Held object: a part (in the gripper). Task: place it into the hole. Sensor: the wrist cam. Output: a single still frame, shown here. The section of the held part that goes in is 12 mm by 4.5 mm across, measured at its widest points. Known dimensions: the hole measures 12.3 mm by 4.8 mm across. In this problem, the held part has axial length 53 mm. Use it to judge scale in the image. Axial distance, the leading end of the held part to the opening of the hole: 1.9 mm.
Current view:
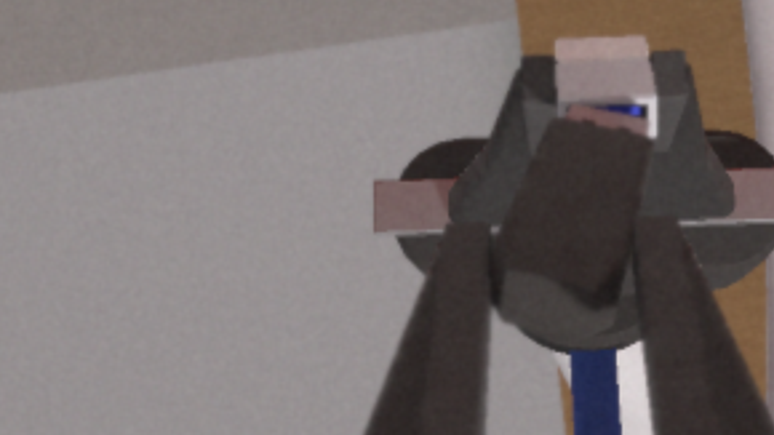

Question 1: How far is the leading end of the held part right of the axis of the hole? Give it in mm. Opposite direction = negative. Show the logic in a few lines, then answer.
Leading end at (608, 125), hole at (607, 119)
Gap along the axis ≈ 1.9 mm
Pushed straight in, it lands at (608, 119)
Its miss has a component of 0.4 px right
Scale that way ≈ 6.71 px/mm
Offset = 0.4 / 6.71 = 0.1 mm
Final answer: +0.1
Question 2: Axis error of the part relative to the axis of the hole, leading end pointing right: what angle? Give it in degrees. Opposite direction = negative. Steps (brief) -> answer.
Leading end at (608, 125)
50 mm back along its center line: (550, 292)
If it were straight, that would be at (630, 325)
The difference has a component of 75.7 px left
At about 8.84 px/mm, that's 75.7 / 8.84 = 8.6 mm
Its rear end leans asin(8.6 / 50) = 10° that way, so its leading end points right
Final answer: +10
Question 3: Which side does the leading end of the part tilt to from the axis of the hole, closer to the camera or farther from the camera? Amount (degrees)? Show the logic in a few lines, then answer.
Leading end at (608, 125)
50 mm back along its center line: (550, 292)
If it were straight, that would be at (630, 325)
The difference has a component of 35.6 px closer to the camera
At about 7.38 px/mm, that's 35.6 / 7.38 = 4.8 mm
Its rear end leans asin(4.8 / 50) = 6° that way, so its leading end points farther from the camera
Final answer: Farther, 6°
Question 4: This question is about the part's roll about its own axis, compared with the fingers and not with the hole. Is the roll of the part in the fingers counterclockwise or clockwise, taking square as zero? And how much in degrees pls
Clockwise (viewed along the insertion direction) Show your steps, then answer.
Across its leading end, its midline runs from (569, 116) to (648, 133)
Square in the fingers, that would run from (568, 123) to (649, 126)
So it's rolled about 11° clockwise
Final answer: Clockwise, 11°
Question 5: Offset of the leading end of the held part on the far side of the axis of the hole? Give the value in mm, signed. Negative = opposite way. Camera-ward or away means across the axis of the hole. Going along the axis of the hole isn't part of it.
0.0
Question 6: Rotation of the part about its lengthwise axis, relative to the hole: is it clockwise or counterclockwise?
Clockwise
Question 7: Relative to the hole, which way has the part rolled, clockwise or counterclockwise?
Clockwise
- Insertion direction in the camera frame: [-0.01, -0.42, 0.91]
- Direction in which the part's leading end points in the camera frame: [0.17, -0.34, 0.92]
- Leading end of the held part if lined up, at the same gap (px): (608, 124)
